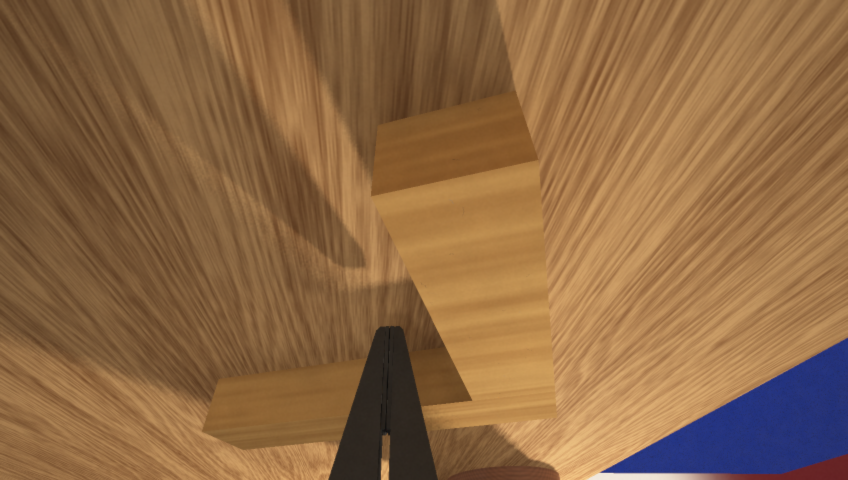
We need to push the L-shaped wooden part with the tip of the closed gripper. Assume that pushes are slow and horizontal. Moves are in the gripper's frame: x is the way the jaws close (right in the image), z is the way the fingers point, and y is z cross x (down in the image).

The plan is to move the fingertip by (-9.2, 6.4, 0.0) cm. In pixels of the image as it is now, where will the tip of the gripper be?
(181, 409)

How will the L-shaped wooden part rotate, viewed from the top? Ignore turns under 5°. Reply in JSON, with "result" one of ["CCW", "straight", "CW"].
{"result": "straight"}
